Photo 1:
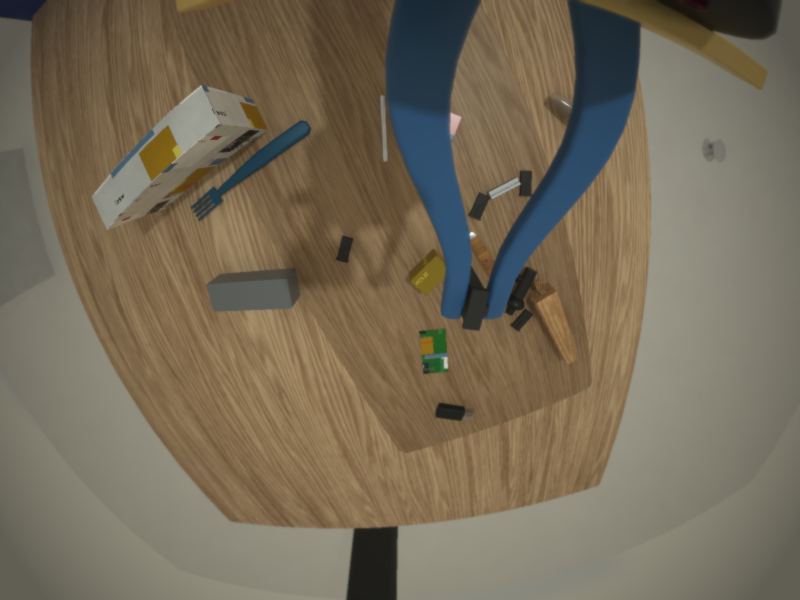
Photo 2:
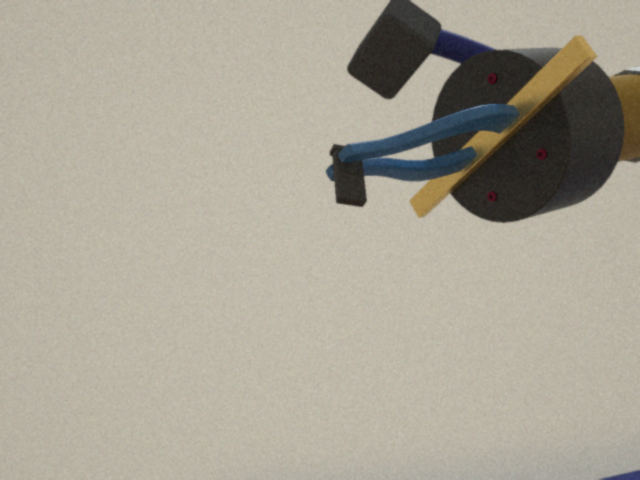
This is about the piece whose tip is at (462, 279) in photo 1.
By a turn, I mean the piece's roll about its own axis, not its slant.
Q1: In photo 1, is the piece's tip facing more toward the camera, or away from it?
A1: Away
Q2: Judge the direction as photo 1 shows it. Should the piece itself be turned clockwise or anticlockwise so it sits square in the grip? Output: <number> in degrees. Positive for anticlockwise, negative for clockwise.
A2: +7
